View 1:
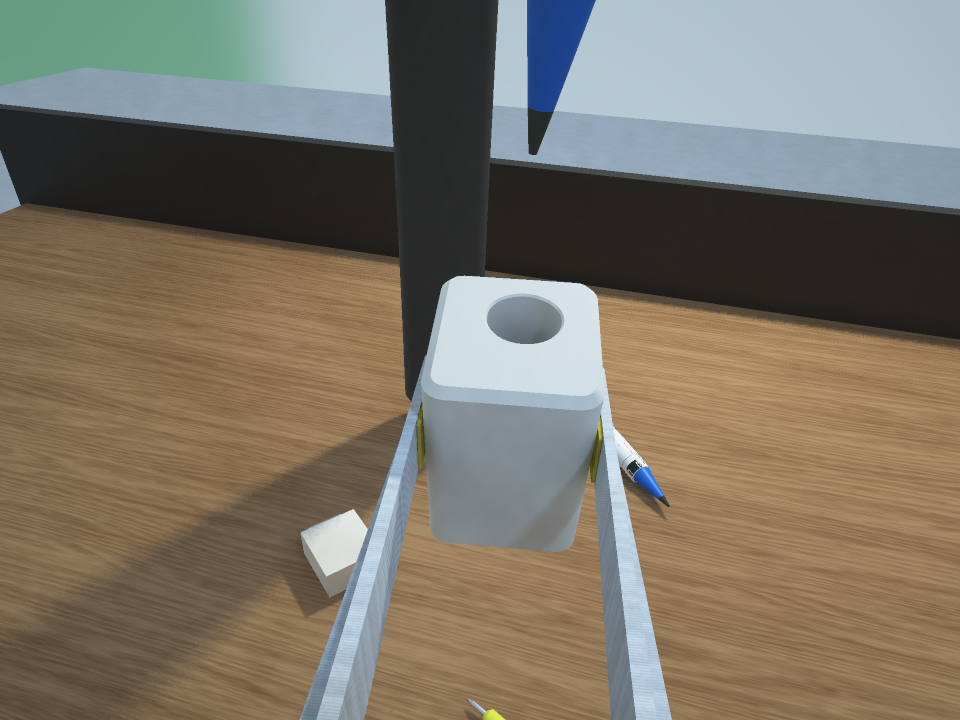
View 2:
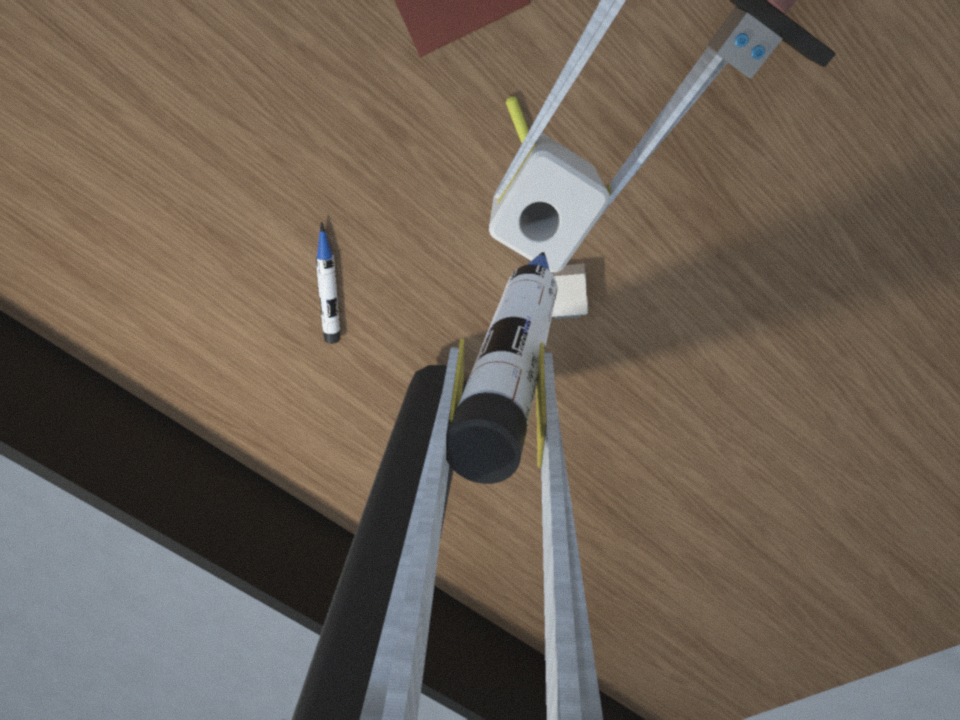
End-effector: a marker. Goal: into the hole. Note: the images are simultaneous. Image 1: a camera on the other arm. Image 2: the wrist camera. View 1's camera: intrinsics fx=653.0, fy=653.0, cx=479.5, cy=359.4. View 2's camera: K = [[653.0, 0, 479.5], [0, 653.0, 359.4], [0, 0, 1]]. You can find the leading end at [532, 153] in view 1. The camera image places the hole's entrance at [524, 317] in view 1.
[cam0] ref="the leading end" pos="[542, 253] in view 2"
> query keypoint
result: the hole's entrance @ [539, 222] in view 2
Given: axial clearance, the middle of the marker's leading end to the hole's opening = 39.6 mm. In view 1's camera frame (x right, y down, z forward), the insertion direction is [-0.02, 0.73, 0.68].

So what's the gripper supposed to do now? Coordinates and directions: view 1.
Tilt the marker's back end 6° to the left and 5° nearer to the camera, pivoting on its leading end. Shift the marker 1.0 mm to the right and 1.4 mm nearer to the camera. Then guide it straight in.
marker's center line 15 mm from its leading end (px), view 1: [547, 71]
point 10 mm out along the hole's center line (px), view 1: [527, 282]
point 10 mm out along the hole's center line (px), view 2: [540, 228]
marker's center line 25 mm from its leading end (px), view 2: [535, 277]
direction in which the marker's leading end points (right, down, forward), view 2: [0.18, -0.47, 0.86]
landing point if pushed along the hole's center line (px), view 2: [539, 225]
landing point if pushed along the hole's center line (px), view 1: [520, 313]
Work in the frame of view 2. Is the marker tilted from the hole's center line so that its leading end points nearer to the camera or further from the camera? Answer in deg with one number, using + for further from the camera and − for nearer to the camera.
0
